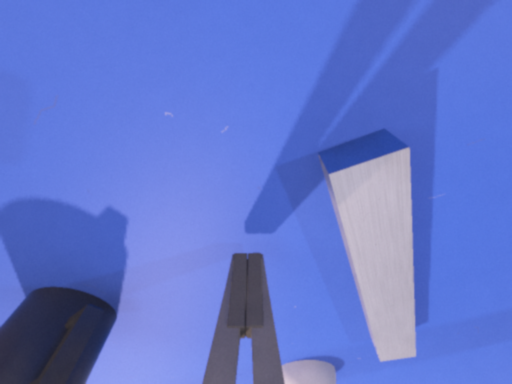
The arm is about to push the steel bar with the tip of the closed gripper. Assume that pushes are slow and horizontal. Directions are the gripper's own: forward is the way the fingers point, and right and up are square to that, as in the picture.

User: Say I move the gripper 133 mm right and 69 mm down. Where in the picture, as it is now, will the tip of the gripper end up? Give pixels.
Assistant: (419, 314)

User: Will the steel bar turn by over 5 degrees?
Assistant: Yes.

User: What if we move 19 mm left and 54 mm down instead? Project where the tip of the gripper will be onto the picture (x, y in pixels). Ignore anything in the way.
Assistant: (223, 305)

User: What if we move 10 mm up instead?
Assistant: (247, 247)

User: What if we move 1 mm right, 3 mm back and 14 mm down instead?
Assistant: (250, 276)
